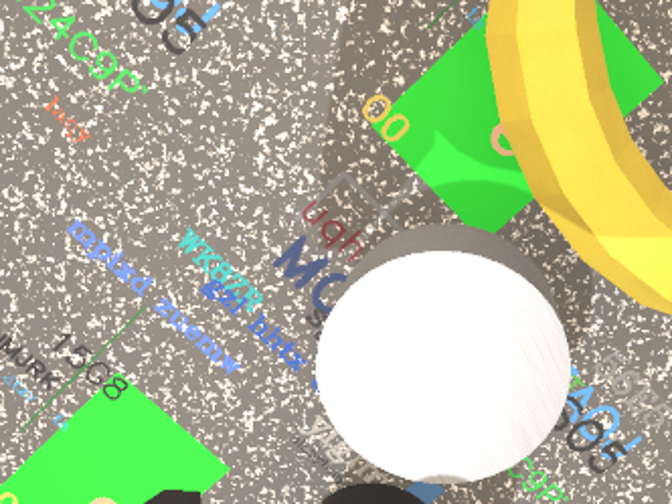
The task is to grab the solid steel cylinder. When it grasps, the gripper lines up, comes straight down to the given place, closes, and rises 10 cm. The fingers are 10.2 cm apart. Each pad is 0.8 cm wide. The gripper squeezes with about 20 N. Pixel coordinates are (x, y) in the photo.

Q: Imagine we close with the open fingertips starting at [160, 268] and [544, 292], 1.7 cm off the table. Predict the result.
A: A finger hits the solid steel cylinder on the way in.
